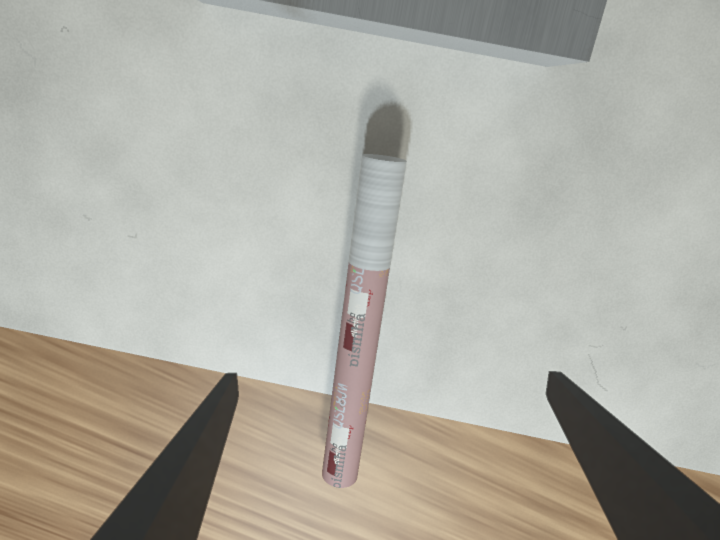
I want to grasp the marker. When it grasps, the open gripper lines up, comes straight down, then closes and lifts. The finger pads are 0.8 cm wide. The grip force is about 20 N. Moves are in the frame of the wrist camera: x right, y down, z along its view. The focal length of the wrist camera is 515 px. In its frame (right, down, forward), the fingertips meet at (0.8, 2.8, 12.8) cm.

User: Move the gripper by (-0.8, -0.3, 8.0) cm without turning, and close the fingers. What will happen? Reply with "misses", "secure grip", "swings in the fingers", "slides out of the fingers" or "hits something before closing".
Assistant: secure grip
